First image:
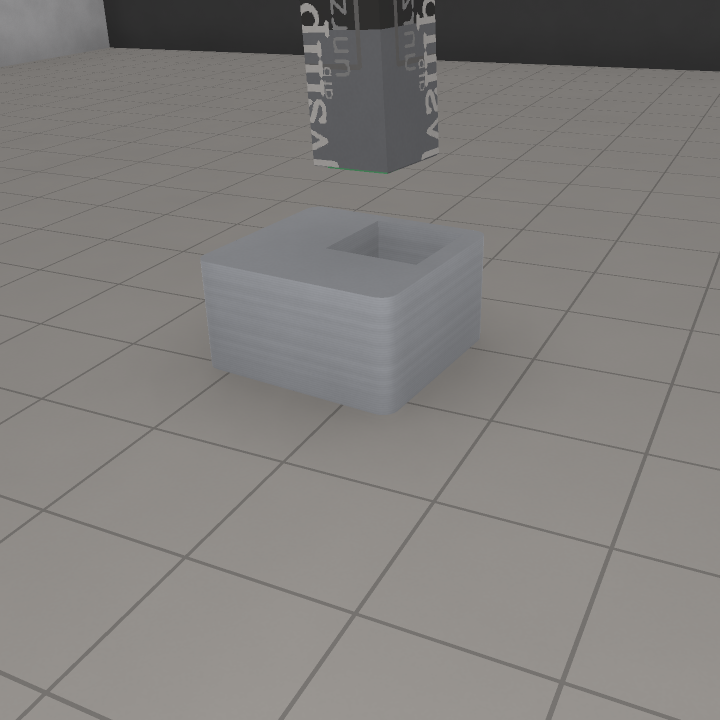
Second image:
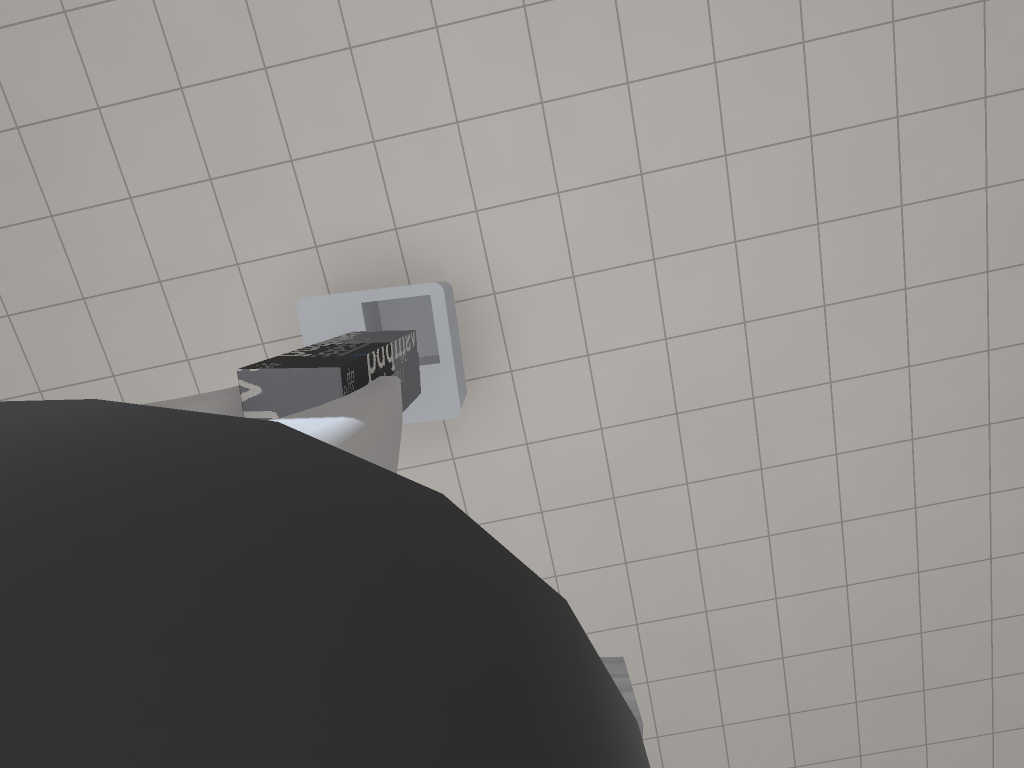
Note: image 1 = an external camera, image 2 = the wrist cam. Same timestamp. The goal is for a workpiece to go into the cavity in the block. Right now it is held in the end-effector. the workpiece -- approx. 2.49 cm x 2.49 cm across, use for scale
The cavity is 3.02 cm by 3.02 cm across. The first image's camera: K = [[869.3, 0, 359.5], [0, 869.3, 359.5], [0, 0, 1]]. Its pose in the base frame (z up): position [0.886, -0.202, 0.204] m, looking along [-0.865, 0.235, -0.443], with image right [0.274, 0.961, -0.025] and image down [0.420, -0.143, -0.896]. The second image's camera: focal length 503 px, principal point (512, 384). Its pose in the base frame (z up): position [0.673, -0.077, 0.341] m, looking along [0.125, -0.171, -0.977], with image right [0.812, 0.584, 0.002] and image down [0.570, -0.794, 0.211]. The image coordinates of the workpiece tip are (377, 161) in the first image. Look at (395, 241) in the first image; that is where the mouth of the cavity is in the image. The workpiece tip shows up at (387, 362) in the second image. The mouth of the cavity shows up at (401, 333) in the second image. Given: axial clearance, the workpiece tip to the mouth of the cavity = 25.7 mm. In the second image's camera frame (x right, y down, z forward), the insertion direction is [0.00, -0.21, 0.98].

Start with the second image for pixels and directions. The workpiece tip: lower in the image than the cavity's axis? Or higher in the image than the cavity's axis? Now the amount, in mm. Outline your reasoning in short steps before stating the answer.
Tip at (387, 362), cavity at (401, 333)
Gap along the axis ≈ 25.7 mm
Pushed straight in, it lands at (401, 352)
Its miss has a component of 19.1 px toward the bottom of the picture
Scale that way ≈ 2.26 px/mm
Offset = 19.1 / 2.26 = 8.5 mm
Answer: Lower, 8.5 mm
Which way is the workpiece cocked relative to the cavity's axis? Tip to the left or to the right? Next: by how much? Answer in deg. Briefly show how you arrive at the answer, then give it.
Tip at (387, 362)
50 mm back along its center line: (339, 391)
If it were straight, that would be at (347, 391)
The difference has a component of 8.1 px to the left
At about 3.39 px/mm, that's 8.1 / 3.39 = 2.4 mm
Its back end leans asin(2.4 / 50) = 3° that way, so its tip points to the right
Answer: Right, 3°
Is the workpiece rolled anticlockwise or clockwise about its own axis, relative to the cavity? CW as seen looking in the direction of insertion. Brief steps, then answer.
Across its tip, its midline runs from (385, 331) to (390, 391)
Matched to the cavity, that would run from (382, 332) to (392, 391)
So it's rolled about 5° clockwise
Answer: Clockwise
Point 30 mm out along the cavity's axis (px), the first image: (395, 139)
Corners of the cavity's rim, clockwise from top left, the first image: (325, 248), (378, 220), (463, 234), (416, 264)
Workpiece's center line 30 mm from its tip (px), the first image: (370, 47)
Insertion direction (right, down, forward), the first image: [0.02, 0.90, 0.44]
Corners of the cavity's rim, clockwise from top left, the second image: (361, 302), (430, 294), (440, 363), (373, 371)
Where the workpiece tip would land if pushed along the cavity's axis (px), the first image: (378, 248)
